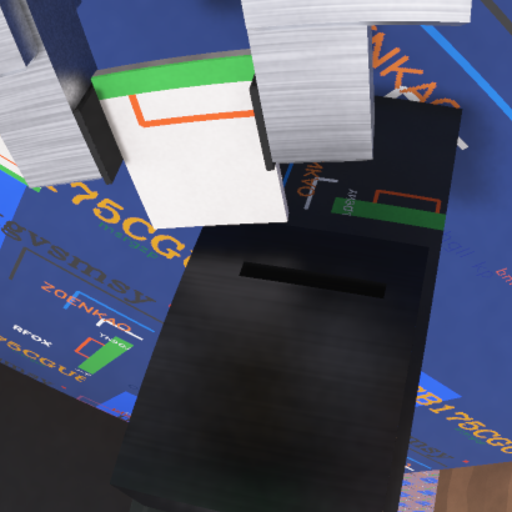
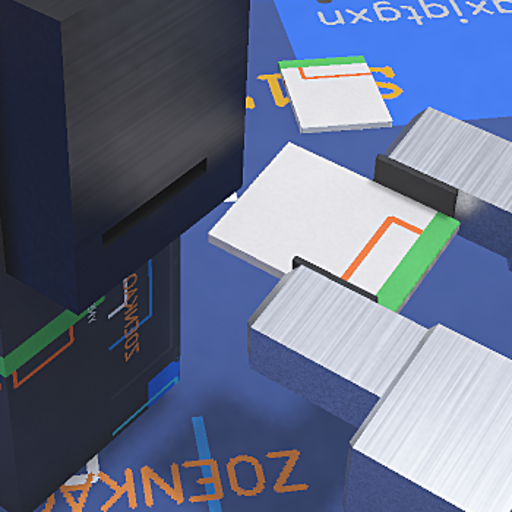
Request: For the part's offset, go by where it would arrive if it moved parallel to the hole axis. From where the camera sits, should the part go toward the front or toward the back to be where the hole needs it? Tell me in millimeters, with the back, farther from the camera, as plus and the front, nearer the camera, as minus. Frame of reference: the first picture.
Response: -13 mm
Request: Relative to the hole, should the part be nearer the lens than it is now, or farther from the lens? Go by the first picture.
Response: Nearer
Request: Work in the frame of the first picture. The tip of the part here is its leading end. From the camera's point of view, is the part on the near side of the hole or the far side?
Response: The far side.
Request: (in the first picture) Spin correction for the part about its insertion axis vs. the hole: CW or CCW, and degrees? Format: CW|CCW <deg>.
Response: CW 9
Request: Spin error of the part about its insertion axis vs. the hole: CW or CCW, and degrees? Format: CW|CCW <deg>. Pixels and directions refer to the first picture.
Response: CCW 9
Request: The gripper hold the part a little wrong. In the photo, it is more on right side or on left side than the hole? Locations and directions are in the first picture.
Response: Left side
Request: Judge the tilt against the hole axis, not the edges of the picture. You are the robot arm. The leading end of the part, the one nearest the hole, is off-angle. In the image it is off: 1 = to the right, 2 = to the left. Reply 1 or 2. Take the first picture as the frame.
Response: 1
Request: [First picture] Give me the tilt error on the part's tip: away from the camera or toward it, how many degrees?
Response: Toward the camera, 5°
